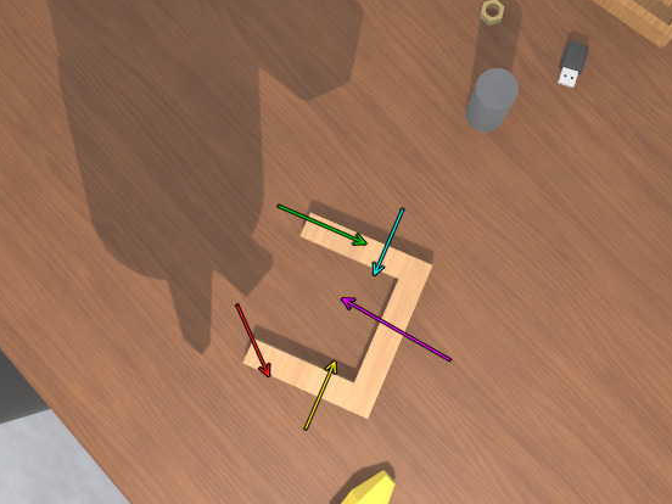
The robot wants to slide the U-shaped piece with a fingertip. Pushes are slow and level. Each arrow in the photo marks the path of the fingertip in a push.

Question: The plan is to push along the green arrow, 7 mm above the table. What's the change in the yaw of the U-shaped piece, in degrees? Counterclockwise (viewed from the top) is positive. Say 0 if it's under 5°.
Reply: -24

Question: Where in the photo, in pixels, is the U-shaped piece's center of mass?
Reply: (353, 320)

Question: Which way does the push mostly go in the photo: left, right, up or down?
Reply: right

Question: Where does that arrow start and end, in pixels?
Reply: From (278, 206) to (364, 243)
